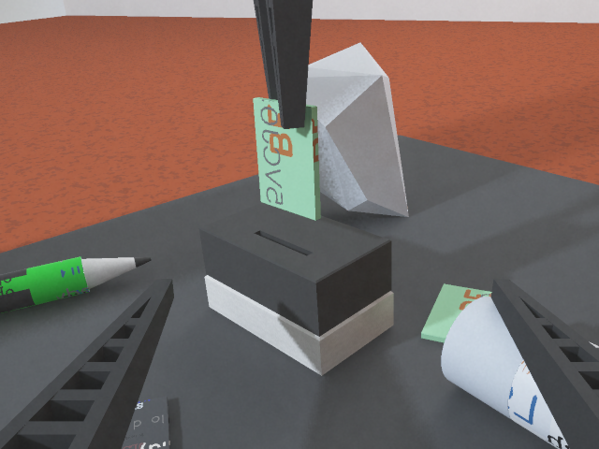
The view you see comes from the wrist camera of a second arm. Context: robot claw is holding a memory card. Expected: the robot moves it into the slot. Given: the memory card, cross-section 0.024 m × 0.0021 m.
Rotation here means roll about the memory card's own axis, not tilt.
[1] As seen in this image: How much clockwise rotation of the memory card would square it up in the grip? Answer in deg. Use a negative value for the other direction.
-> +31

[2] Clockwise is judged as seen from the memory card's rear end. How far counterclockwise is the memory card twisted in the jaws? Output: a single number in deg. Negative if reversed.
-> +31
